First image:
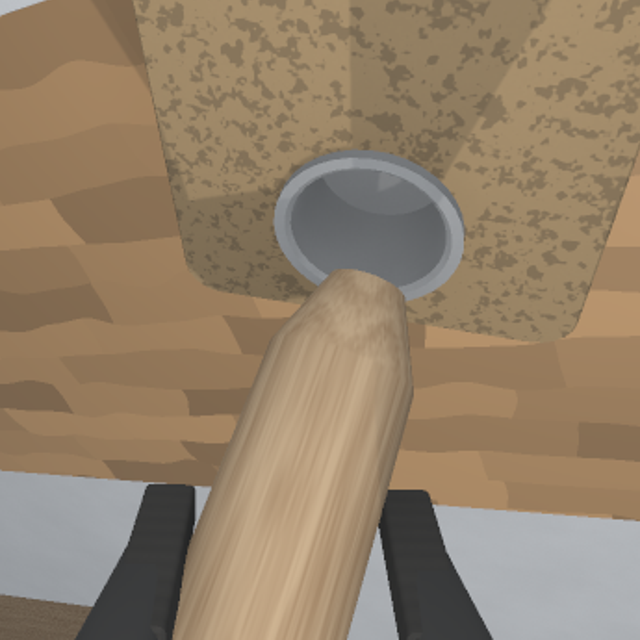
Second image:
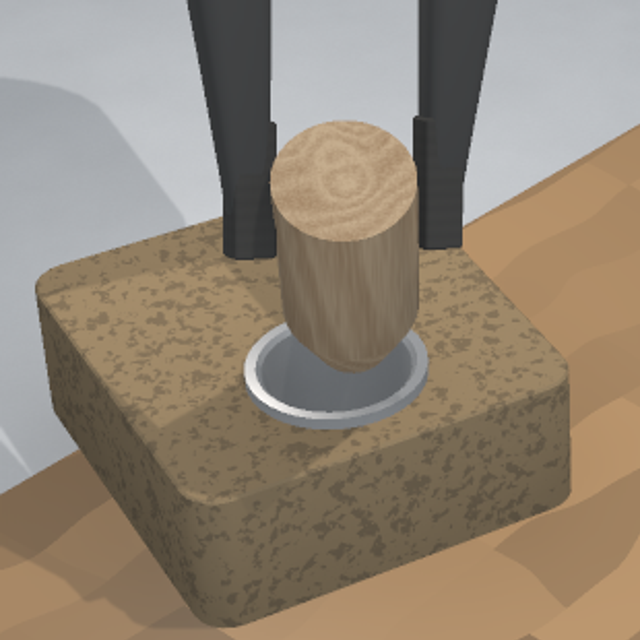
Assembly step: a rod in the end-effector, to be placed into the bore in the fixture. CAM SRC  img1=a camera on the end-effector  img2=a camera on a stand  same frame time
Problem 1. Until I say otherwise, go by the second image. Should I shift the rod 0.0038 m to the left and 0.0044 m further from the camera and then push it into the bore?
Not yet. Tilt the rod's back end 24° further from the camera, pivoting on its tip. Then make that move, and slide it straight in.

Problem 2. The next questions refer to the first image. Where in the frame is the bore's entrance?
(365, 236)

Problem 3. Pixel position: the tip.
(367, 287)

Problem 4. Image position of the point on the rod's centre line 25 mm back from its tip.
(325, 412)

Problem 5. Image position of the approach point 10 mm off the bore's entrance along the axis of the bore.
(357, 271)

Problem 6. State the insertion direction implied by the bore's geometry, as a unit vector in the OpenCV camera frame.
[0.26, -0.59, 0.76]

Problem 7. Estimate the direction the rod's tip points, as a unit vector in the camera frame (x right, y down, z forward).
[0.36, -0.82, 0.44]

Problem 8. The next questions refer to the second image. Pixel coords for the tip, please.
(353, 341)

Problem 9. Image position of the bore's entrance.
(336, 363)

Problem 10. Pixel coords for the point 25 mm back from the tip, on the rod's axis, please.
(349, 280)

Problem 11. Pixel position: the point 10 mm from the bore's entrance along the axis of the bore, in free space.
(333, 325)

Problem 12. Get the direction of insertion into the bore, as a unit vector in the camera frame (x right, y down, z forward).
[-0.06, 0.82, 0.56]

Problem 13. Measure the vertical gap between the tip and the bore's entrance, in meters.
0.0087

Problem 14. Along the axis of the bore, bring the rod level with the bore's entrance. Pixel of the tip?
(355, 374)

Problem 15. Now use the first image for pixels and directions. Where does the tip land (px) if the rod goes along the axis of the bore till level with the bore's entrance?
(373, 257)

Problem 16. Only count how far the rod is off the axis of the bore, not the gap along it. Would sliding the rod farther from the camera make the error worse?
Yes

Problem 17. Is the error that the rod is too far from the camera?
Yes

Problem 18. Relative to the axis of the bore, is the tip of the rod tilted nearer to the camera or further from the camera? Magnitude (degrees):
23° nearer
